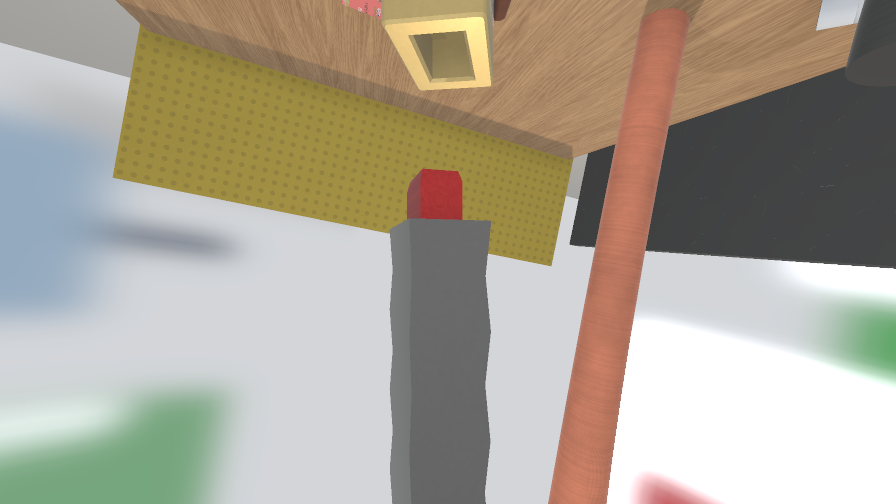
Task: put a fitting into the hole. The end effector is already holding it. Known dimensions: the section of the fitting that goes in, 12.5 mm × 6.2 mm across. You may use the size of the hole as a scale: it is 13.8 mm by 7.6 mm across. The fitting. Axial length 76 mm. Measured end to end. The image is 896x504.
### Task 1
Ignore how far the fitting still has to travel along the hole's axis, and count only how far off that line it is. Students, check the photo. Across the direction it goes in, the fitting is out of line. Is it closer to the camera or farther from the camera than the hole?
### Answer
Closer
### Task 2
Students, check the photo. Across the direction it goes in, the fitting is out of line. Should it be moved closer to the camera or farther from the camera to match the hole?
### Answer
Farther
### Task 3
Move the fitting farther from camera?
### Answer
Yes
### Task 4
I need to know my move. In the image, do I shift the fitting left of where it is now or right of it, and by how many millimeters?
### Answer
Right of it, 2.1 mm
